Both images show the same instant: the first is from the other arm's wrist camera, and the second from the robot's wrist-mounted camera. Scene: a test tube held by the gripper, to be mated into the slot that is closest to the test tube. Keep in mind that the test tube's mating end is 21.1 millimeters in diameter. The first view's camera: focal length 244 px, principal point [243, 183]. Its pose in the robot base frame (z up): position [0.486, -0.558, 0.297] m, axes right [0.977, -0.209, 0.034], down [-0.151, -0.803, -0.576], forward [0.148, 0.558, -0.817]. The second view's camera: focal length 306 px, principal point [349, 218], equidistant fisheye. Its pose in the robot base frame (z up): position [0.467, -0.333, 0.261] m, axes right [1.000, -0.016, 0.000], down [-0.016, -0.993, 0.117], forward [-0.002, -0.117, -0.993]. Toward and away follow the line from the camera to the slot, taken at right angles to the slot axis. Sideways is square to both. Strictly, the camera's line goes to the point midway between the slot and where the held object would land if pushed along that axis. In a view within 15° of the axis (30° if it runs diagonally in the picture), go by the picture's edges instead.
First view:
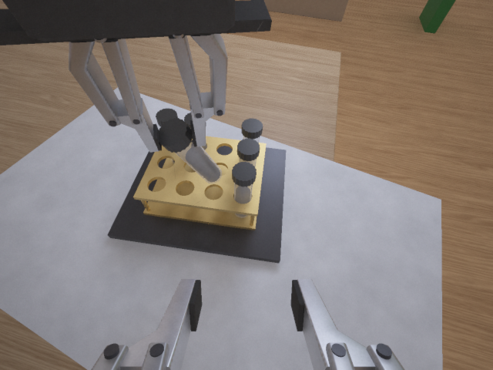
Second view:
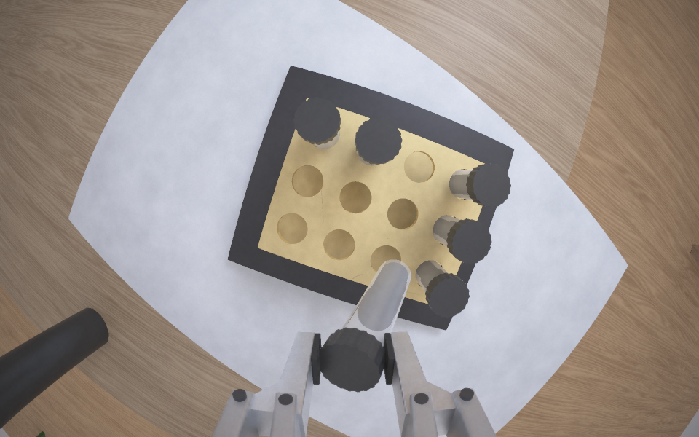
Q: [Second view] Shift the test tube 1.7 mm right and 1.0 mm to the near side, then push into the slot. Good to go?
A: No. That move goes the wrong way. Tilt the test tube's back end 21.7° right, pivoting on its leading end. Move the test tube 1.7 mm left and 1.0 mm to the near side. Then slide it straight in.
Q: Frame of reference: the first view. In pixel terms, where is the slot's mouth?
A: [213, 191]
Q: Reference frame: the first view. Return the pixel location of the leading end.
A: [213, 175]
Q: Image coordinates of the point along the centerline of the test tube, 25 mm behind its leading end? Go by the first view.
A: [204, 165]
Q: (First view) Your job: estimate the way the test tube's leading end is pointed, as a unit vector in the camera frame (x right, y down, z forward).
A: [0.26, 0.36, 0.89]
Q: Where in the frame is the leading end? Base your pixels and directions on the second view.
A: [395, 274]
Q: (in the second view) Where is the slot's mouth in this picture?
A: [385, 260]
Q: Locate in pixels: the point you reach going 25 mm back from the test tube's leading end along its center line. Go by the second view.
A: [385, 293]
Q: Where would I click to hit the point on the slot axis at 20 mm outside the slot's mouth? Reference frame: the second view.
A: [389, 268]
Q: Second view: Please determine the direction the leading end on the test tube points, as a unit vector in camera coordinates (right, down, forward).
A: [0.33, -0.27, 0.90]
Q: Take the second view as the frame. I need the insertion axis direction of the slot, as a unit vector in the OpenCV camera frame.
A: [0.00, -0.12, 0.99]
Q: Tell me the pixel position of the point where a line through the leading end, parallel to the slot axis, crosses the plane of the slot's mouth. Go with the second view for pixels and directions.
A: [388, 260]
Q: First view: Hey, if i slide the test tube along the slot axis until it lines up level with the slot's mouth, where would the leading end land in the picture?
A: [215, 191]
